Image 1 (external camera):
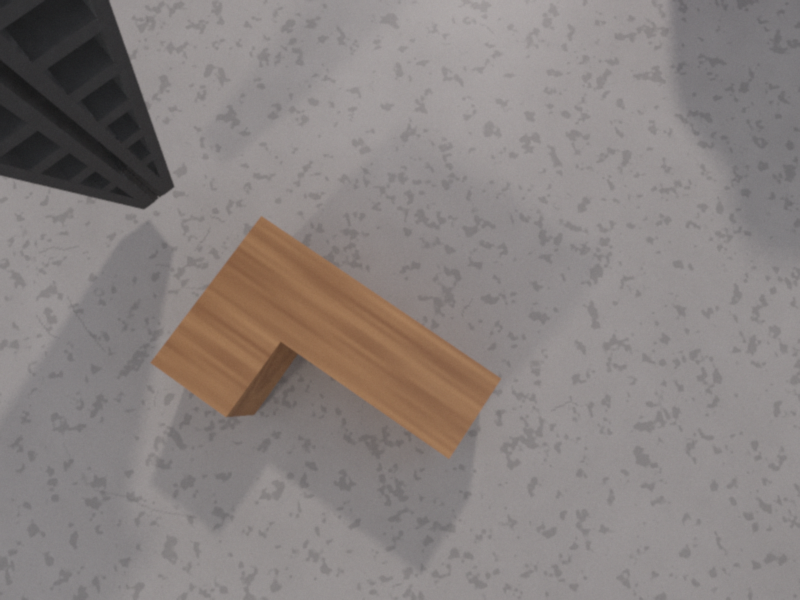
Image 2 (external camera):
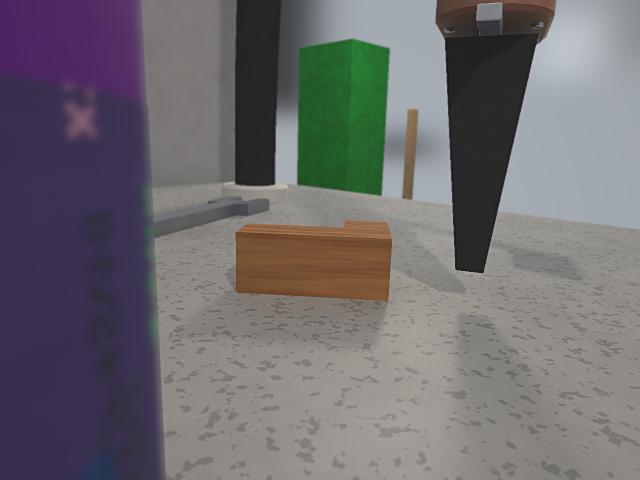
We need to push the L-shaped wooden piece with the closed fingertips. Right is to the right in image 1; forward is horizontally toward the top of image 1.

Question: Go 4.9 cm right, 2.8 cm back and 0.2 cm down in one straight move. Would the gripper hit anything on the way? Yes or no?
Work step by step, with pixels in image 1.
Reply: Path of the gripper's tip: (146, 181) to (301, 271)
Height above the table: 1.7 cm to 1.5 cm
After 3.3 cm, a finger hits the L-shaped wooden piece at (262, 218).
Answer: Yes
